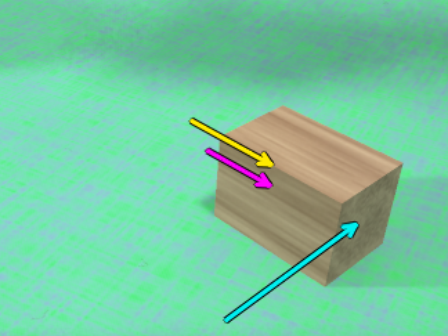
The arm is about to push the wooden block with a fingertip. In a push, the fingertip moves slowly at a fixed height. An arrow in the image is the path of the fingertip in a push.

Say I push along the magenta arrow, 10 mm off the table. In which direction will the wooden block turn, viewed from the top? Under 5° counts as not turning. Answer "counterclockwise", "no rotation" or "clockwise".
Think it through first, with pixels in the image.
The push goes from [207, 150] to [269, 185].
In the image, it goes mostly right.
The center of mass is at [302, 191]. Projected to the push's height, it's at [300, 203].
The push's line passes through the center of mass.
Pushing right, through the center of mass, slides it with almost no turn.
Answer: no rotation
